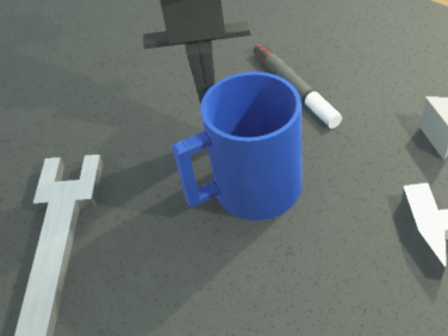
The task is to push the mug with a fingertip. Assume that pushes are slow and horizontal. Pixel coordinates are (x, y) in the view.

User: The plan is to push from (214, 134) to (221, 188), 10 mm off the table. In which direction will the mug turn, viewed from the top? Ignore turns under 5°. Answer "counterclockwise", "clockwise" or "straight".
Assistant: counterclockwise
